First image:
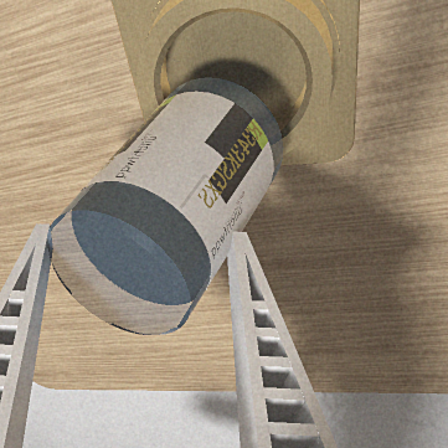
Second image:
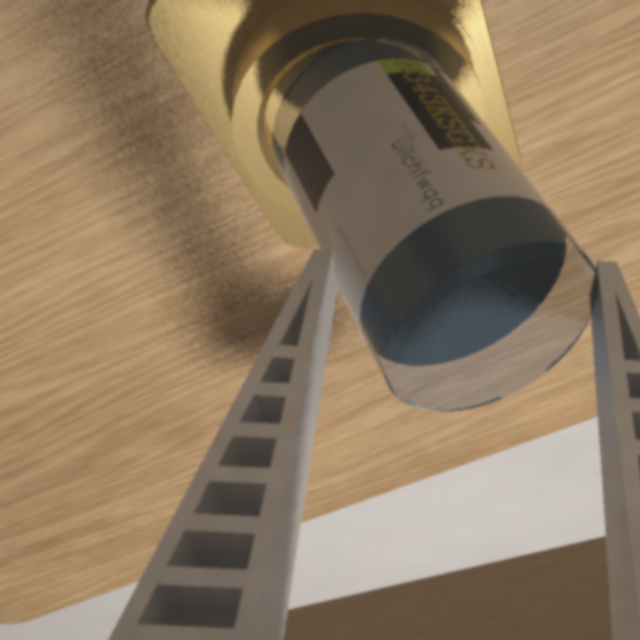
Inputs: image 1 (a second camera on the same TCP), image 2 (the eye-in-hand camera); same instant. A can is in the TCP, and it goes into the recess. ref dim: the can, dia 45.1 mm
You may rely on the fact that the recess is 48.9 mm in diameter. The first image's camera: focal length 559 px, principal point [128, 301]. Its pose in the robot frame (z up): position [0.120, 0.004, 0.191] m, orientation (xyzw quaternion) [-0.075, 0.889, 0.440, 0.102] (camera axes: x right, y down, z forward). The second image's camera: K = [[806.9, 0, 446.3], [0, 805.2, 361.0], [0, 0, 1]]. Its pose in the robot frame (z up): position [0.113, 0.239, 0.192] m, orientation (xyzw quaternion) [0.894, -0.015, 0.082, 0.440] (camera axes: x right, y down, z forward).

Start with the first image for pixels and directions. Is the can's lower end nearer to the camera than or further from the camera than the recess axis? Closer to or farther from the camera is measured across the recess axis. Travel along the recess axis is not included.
Further
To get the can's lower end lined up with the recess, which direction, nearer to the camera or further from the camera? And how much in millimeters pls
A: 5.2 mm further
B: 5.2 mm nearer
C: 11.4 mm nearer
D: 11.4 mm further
C
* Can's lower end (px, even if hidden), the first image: [220, 138]
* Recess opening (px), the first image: [230, 88]
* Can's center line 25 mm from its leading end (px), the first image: [188, 180]
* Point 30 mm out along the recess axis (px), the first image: [216, 142]
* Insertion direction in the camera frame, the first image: [0.25, -0.77, 0.59]
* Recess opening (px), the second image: [361, 132]
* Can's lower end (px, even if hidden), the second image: [362, 123]
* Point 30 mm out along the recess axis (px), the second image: [373, 209]
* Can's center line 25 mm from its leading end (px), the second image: [402, 186]
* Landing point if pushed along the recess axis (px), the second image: [357, 93]
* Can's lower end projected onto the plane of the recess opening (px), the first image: [225, 118]
